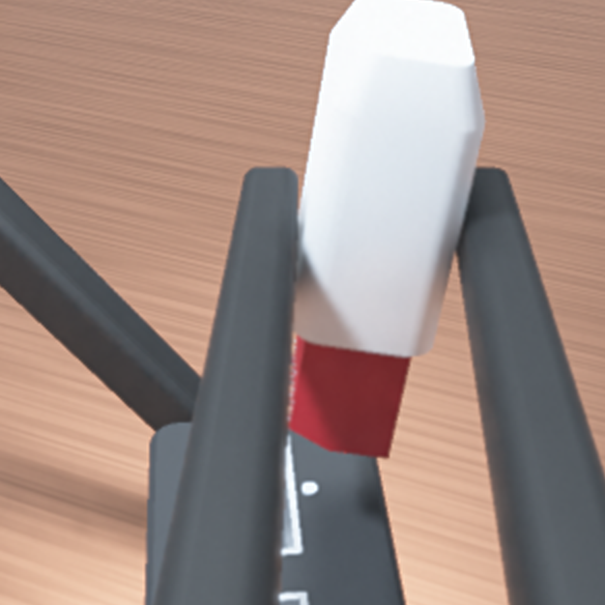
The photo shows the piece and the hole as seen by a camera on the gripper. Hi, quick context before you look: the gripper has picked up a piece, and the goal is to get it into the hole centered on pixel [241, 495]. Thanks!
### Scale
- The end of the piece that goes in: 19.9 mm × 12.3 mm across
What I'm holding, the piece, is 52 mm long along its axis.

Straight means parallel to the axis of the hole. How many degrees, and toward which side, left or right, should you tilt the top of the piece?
9 degrees, left
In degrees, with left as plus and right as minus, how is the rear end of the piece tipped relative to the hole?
-9°
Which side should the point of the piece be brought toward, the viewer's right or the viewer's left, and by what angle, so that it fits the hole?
The viewer's right, 9°
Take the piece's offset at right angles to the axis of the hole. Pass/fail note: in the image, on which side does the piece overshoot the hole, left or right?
Right
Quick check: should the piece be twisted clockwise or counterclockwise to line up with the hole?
counterclockwise
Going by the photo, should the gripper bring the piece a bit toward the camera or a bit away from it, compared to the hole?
A bit away from the camera, 1 mm.
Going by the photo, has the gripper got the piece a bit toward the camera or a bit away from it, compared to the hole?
A bit toward the camera, 1 mm.
